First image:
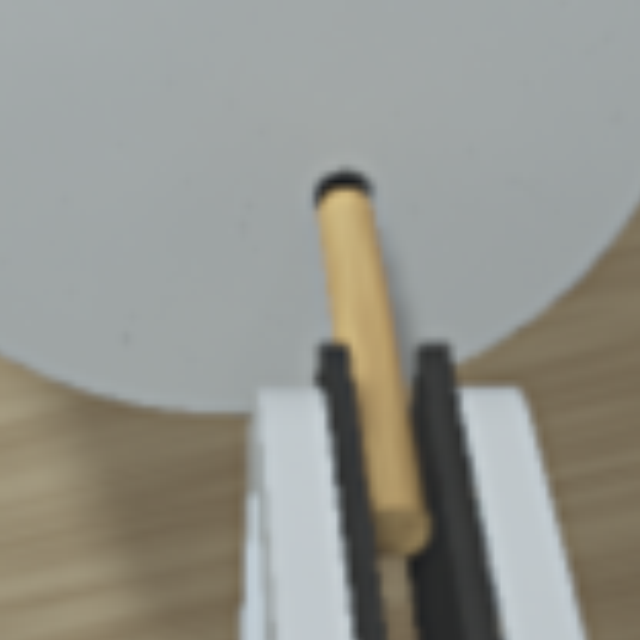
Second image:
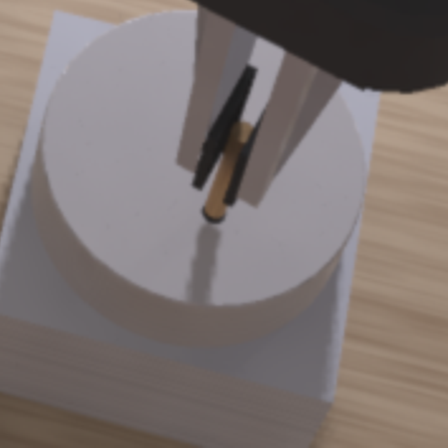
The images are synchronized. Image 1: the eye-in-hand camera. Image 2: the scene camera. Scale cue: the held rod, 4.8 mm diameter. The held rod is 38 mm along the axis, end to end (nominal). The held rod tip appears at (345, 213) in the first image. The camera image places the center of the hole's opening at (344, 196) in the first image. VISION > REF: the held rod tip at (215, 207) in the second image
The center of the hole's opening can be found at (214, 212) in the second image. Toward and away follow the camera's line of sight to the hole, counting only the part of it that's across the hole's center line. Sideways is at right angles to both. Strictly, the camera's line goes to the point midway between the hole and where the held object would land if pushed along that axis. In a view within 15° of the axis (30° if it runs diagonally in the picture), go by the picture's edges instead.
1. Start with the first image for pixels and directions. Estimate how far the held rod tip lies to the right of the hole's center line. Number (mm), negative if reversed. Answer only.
-0.1
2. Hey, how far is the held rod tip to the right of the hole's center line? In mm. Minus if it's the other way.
-0.1
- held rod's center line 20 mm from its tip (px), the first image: (369, 367)
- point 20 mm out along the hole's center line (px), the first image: (368, 346)
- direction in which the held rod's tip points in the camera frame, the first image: [0.01, -0.53, 0.85]
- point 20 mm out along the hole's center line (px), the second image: (228, 173)
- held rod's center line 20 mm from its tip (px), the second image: (229, 168)
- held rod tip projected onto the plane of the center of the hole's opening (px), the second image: (213, 212)
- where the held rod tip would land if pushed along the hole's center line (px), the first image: (343, 196)
